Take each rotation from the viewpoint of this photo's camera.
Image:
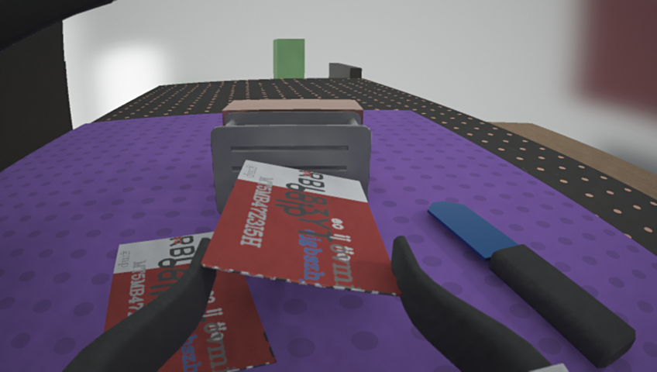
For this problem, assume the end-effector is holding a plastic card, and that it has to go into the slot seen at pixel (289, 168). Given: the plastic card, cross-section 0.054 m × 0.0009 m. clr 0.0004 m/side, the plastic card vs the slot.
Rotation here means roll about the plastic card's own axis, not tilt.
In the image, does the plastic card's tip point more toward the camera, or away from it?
away
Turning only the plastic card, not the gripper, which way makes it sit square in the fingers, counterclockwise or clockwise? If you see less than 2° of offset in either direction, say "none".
counterclockwise
